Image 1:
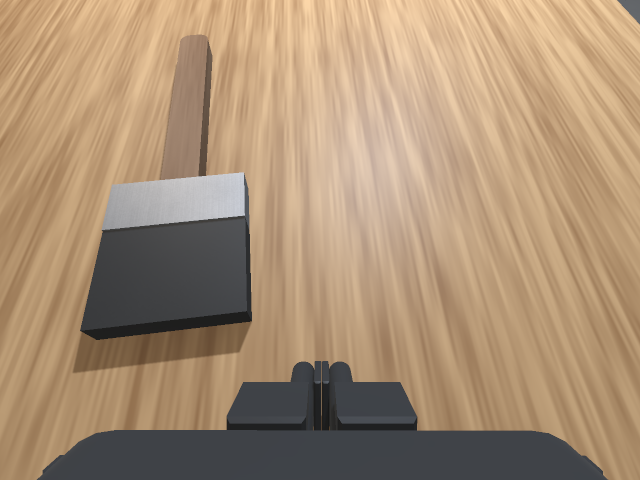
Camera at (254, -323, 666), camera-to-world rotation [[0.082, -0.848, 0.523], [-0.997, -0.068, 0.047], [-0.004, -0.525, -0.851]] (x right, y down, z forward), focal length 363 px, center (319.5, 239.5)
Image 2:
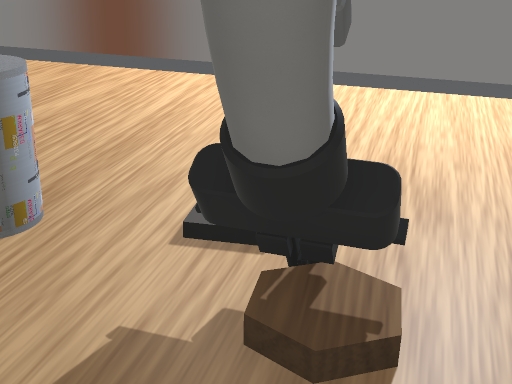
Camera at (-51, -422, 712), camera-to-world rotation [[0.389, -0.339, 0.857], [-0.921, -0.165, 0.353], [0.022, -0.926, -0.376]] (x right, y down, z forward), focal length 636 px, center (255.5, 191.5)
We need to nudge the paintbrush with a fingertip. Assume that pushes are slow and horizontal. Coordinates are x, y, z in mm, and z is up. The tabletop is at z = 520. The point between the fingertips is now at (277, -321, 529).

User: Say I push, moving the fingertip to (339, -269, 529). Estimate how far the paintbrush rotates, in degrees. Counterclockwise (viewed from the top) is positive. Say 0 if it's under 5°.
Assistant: -11
